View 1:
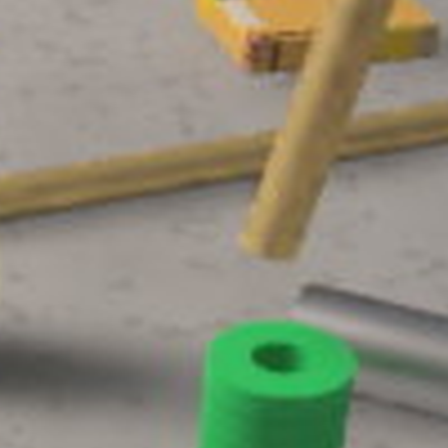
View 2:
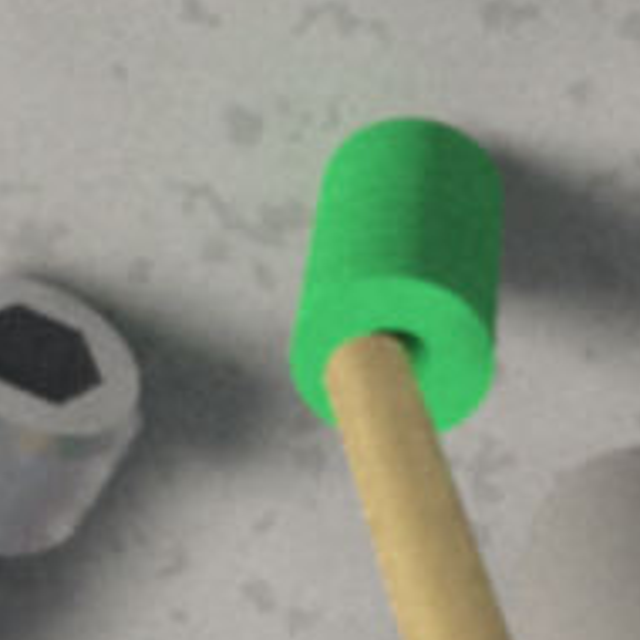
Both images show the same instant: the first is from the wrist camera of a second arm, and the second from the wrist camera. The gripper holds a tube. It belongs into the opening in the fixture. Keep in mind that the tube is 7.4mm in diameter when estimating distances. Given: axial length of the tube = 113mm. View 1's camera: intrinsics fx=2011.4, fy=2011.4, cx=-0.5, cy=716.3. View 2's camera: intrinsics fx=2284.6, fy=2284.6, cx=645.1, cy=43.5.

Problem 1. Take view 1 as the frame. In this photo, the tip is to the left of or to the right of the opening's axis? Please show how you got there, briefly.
Tip at [268, 248], opening at [281, 357]
Gap along the axis ≈ 11.2 mm
Pushed straight in, it lands at [259, 328]
Its miss has a component of 24.6 px left
Scale that way ≈ 7.97 px/mm
Offset = 24.6 / 7.97 = 3.1 mm
Final answer: left
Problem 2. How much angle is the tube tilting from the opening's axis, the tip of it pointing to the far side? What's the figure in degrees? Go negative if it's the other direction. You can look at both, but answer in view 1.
-7
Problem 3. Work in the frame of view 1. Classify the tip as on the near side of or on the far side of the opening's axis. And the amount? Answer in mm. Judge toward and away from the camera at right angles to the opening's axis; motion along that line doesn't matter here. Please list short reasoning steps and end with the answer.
View 1: tip at [268, 248], opening at [281, 357]
View 2: tip at [368, 371], opening at [392, 362]
Let g be the gap along the axis, d the offset away from view 1's camera, and s the offset to the right in view 1
s ≈ -3.1 mm
In view 1 it looks 13.1 mm out along the axis: 0.86 g + 0.51 d = 13.1
In view 2 it looks 1.0 mm out along the axis: 0.6 g - 0.79 d + 0.13 s = 1.0
Solving: g = 11.2 mm, d = 6.8 mm
Final answer: 6.8 mm to the far side
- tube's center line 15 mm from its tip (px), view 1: [311, 134]
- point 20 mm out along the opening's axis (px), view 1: [298, 210]
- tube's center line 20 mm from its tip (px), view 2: [415, 514]
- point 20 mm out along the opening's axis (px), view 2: [375, 506]
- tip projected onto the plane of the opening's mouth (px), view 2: [378, 295]
